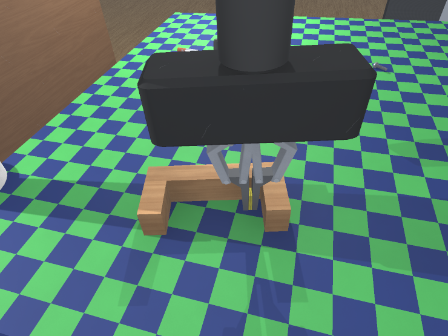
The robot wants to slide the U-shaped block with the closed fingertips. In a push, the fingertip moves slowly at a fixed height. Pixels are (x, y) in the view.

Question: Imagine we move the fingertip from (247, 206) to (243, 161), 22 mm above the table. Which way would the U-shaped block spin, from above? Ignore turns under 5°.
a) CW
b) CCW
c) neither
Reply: b
